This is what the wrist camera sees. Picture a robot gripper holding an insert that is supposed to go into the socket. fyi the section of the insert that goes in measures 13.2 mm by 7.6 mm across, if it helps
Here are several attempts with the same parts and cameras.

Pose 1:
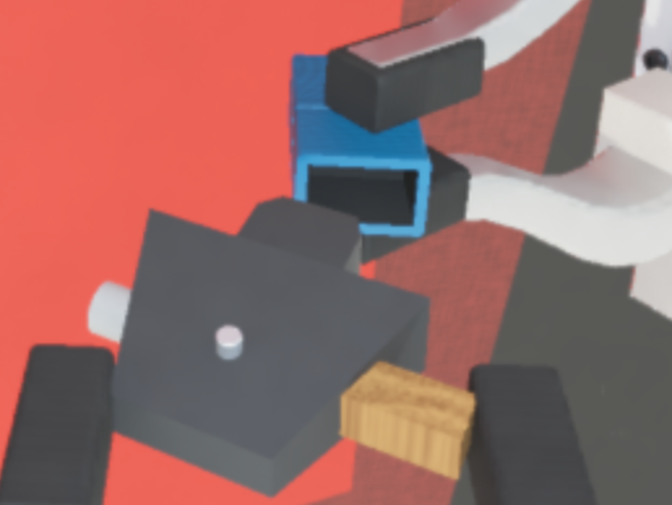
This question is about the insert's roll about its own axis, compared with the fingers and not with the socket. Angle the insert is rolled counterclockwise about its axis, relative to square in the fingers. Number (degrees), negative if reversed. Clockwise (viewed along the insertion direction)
2

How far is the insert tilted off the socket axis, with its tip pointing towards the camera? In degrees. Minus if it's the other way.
6

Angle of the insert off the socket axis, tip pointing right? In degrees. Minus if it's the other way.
25

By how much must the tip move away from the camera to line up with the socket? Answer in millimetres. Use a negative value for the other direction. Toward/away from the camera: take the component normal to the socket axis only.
1.1

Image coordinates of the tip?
(319, 223)

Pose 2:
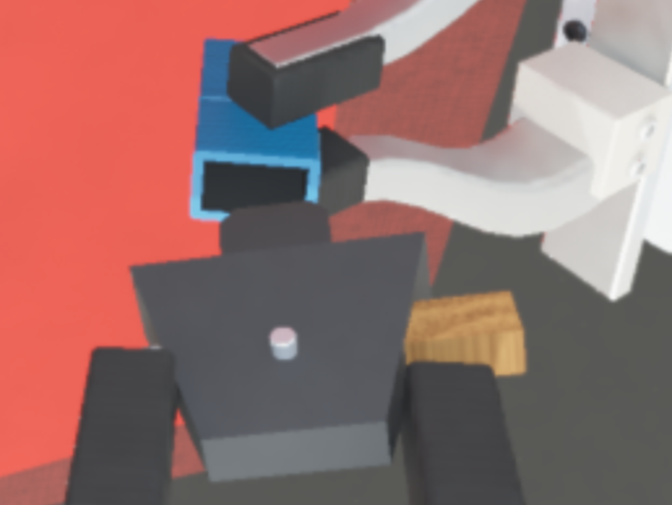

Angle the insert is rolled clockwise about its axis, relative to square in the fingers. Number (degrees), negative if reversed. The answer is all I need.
-9

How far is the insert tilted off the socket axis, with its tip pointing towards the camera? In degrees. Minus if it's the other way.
0

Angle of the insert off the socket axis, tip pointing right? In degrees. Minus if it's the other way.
-3

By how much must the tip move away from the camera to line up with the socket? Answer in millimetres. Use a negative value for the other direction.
2.0

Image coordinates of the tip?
(275, 222)

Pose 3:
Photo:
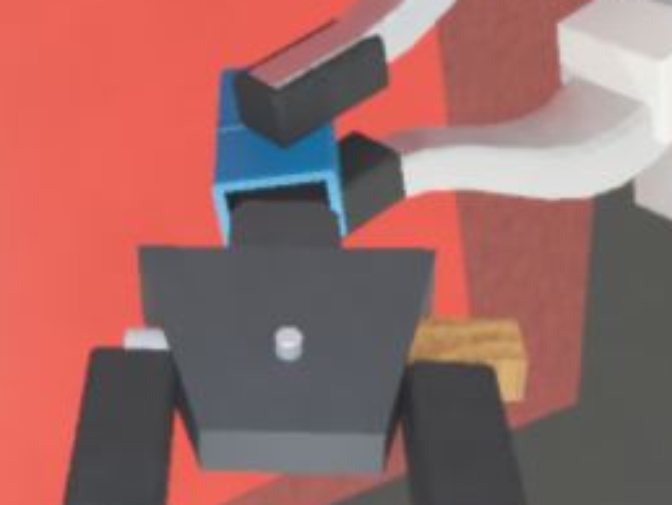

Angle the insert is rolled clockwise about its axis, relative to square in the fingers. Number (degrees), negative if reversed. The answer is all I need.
-2

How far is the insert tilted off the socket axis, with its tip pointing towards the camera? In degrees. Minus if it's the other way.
1

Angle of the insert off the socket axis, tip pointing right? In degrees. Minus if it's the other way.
0

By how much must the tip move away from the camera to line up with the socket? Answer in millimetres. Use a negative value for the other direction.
7.5

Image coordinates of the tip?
(283, 218)

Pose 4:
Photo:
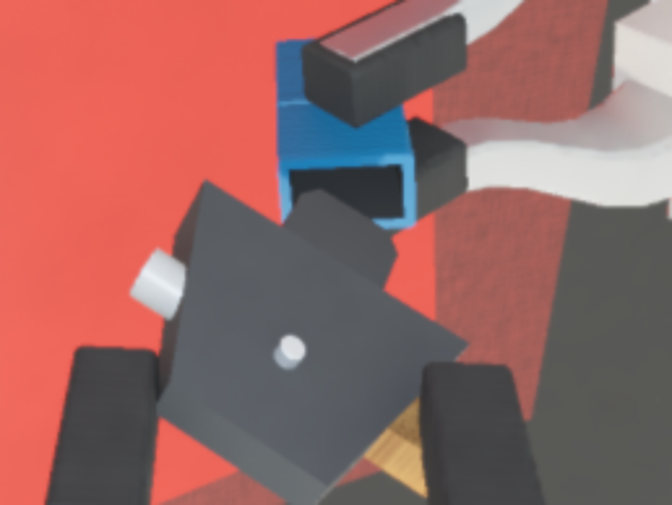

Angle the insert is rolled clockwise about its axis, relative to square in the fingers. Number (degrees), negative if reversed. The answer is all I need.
22

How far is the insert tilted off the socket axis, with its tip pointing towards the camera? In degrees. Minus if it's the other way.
1

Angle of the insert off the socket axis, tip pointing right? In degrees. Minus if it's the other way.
21

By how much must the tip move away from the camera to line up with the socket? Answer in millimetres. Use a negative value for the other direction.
-1.6

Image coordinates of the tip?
(345, 223)

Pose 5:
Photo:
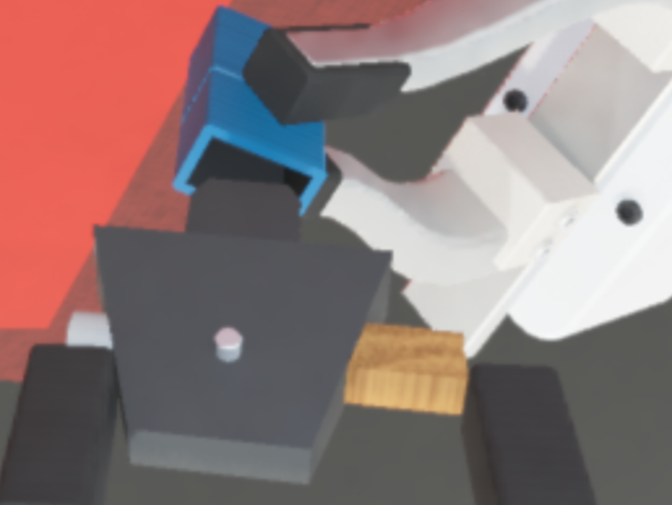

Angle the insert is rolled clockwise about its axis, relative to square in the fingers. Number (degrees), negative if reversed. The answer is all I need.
0

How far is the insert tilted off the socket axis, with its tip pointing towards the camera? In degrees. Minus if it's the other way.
7

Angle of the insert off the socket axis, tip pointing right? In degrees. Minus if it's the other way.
3

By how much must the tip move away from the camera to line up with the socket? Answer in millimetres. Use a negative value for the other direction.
0.1

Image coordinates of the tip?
(248, 197)

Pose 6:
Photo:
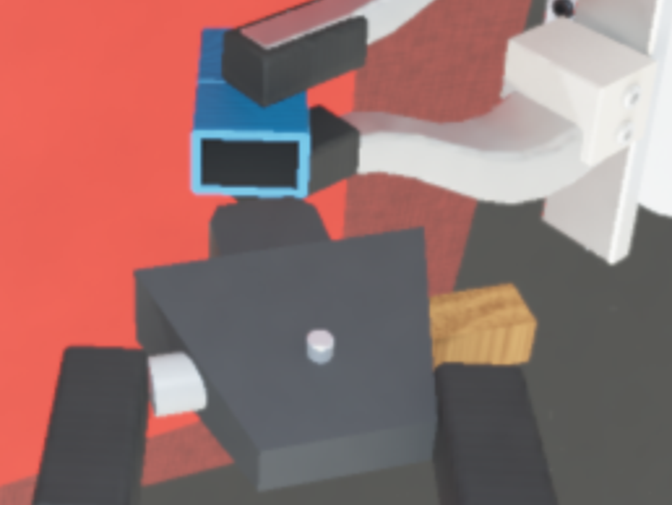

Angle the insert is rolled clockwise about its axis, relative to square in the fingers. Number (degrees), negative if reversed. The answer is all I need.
0

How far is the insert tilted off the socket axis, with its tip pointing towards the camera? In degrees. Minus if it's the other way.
3

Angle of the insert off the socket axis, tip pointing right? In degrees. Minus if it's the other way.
-15

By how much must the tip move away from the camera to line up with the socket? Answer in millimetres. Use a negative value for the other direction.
7.6

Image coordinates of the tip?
(254, 217)

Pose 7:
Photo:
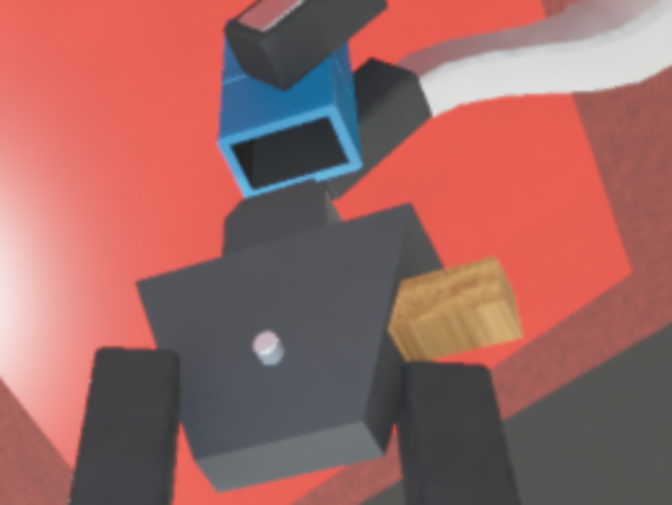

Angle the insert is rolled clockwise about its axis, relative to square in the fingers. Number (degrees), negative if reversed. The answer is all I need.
-25

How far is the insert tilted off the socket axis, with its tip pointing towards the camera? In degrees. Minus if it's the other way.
4

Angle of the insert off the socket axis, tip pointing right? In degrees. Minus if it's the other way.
0

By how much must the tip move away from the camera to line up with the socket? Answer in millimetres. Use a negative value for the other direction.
1.7

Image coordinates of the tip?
(286, 203)

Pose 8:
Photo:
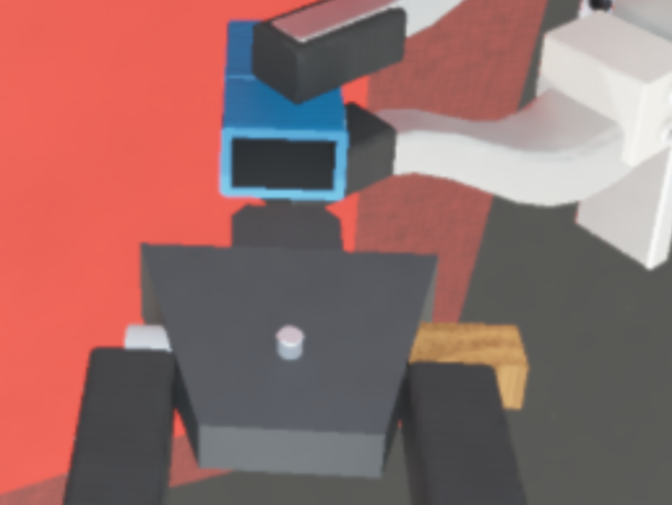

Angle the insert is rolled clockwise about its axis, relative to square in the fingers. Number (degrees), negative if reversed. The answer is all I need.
0

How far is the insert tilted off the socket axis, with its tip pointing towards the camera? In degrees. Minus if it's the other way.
0

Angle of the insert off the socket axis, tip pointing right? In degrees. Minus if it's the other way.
0

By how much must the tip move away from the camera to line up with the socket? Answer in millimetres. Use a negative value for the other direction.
0.0

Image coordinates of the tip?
(284, 222)
